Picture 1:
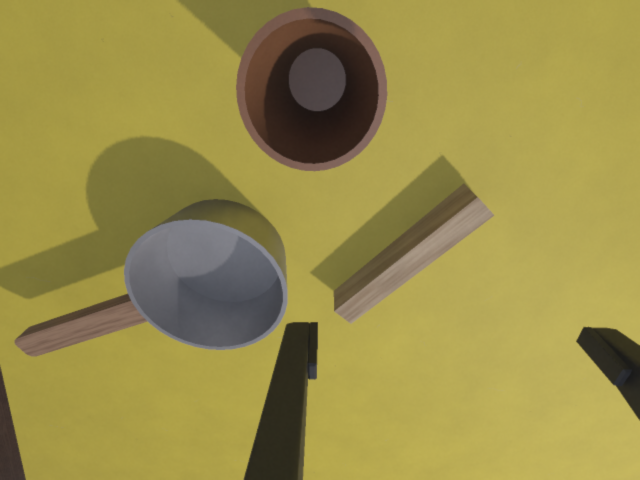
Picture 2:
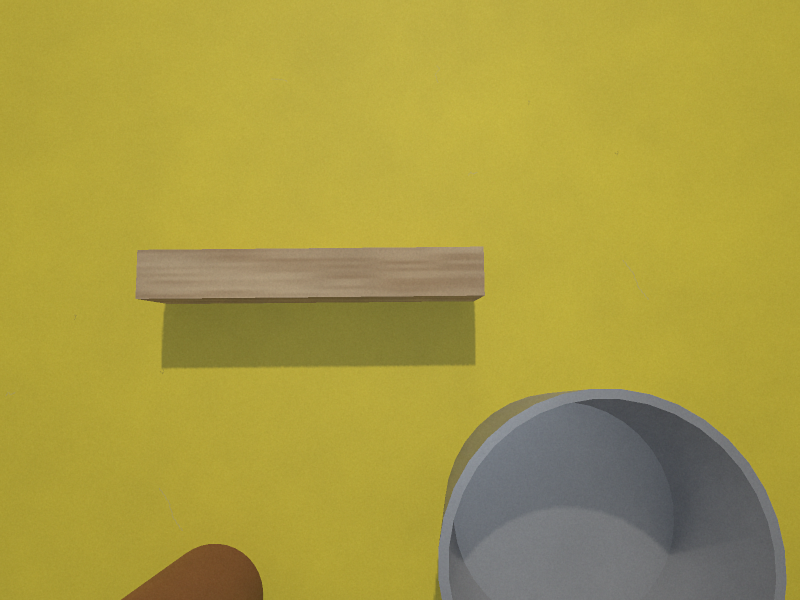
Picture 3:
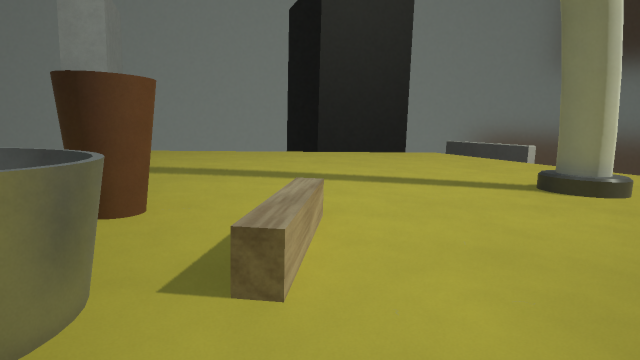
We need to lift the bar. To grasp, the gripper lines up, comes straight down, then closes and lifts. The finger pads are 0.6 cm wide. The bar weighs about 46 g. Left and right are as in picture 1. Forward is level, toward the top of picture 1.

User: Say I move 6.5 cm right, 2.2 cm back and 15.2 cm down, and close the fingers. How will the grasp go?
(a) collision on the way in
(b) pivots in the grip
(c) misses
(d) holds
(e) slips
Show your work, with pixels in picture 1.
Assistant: Open fingertips: (416, 196) and (519, 197)
Their height above the table: 2.2 cm
Way in: clear.
The fingers overlap it by 0.5 cm from their tips.
They meet a corner or a slope.
That's too steep for friction to hold.
Answer: e
